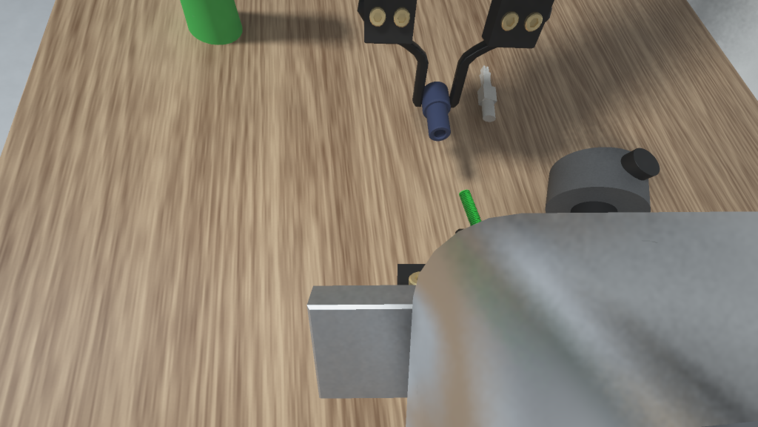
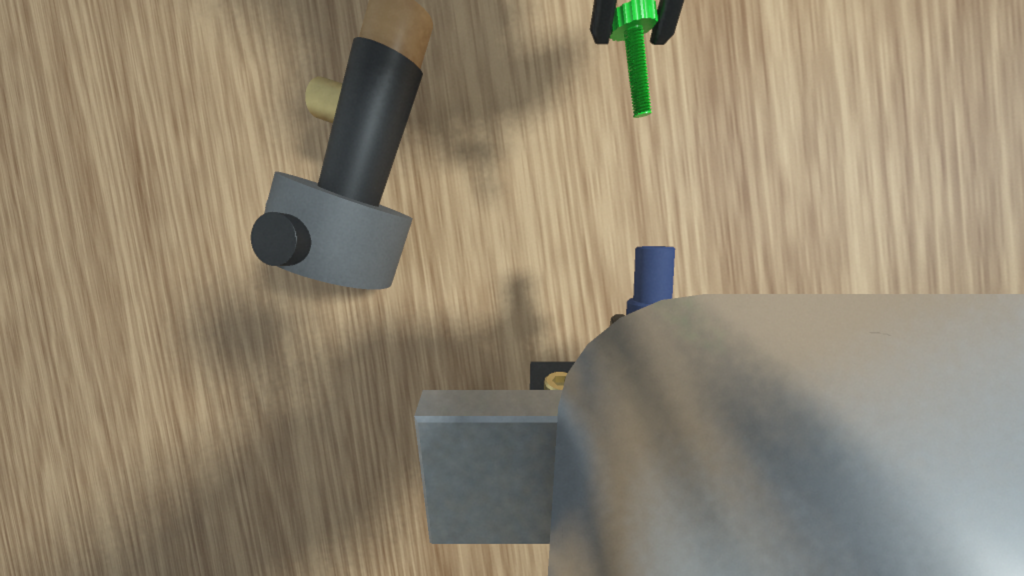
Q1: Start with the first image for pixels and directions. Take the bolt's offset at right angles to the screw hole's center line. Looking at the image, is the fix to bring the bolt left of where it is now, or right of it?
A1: The fix is to bring it left.
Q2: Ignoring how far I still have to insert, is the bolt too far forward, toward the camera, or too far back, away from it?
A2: It's too far forward.
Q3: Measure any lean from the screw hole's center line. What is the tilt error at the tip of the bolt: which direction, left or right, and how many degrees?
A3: Left, 10°
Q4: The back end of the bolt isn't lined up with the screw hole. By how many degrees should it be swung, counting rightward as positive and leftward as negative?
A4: -10°
